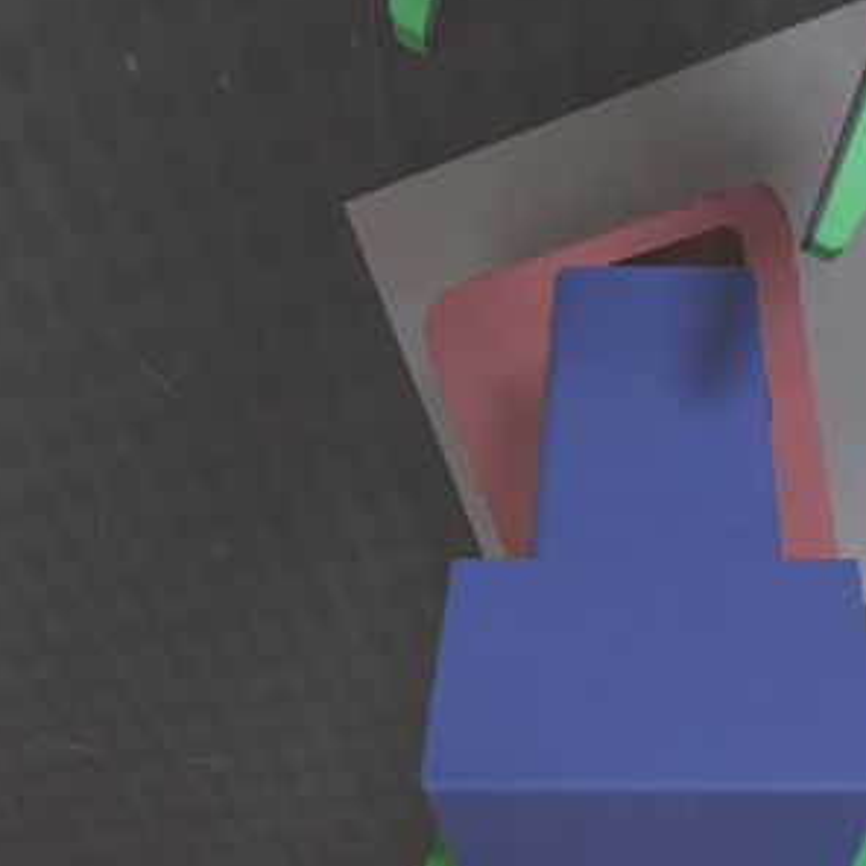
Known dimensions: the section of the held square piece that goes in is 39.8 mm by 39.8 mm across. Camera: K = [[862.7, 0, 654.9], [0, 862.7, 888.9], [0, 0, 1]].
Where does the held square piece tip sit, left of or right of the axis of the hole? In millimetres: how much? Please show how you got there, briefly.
Tip at (655, 365), hole at (669, 359)
Gap along the axis ≈ 15.1 mm
Pushed straight in, it lands at (662, 352)
Its miss has a component of 7.8 px left
Scale that way ≈ 4.39 px/mm
Offset = 7.8 / 4.39 = 1.8 mm
=> 1.8 mm left

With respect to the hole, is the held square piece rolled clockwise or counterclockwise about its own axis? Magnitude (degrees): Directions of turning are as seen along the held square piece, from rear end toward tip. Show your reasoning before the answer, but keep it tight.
Across its tip, its midline runs from (567, 365) to (742, 365)
Matched to the hole, that would run from (573, 390) to (741, 339)
So it's rolled about 17° clockwise
=> 17° clockwise

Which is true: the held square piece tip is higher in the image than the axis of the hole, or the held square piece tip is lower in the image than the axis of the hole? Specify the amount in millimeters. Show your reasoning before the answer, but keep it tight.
Tip at (655, 365), hole at (669, 359)
Gap along the axis ≈ 15.1 mm
Pushed straight in, it lands at (662, 352)
Its miss has a component of 6.6 px up in the image
Scale that way ≈ 5.11 px/mm
Offset = 6.6 / 5.11 = 1.3 mm
=> 1.3 mm higher

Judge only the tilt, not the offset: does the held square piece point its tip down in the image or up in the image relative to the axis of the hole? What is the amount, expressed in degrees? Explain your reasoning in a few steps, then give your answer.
Tip at (655, 365)
50 mm back along its center line: (655, 529)
If it were straight, that would be at (625, 423)
The difference has a component of 111.2 px down in the image
At about 5.98 px/mm, that's 111.2 / 5.98 = 18.6 mm
Its rear end leans asin(18.6 / 50) = 22° that way, so its tip points up in the image
=> 22° up

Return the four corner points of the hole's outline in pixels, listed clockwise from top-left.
(555, 282), (739, 219), (775, 431), (611, 476)

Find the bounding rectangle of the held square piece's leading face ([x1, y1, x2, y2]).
[559, 269, 751, 446]

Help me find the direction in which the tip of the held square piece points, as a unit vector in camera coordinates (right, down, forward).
[0.00, -0.89, 0.46]

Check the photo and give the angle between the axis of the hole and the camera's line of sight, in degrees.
11
